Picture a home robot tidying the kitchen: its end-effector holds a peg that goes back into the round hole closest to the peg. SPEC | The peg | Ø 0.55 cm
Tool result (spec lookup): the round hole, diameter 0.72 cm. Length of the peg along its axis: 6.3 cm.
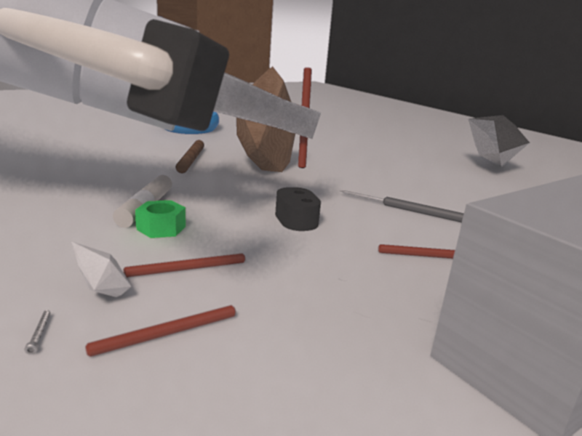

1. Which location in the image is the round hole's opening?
[299, 192]
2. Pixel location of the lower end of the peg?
[301, 168]
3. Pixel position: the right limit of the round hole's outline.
[304, 192]
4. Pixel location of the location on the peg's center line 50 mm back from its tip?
[306, 89]
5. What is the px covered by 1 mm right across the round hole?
1.5
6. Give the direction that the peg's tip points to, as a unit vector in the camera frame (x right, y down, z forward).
[-0.05, 0.97, 0.24]
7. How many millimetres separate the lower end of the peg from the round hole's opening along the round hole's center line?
17.4 mm
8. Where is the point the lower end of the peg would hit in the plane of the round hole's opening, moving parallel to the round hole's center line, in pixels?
[299, 192]
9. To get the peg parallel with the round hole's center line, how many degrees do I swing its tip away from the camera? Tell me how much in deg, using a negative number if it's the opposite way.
9
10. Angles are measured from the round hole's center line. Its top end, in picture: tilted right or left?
left
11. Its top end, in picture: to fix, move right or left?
right
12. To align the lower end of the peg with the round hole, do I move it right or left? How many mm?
Left, 0.3 mm
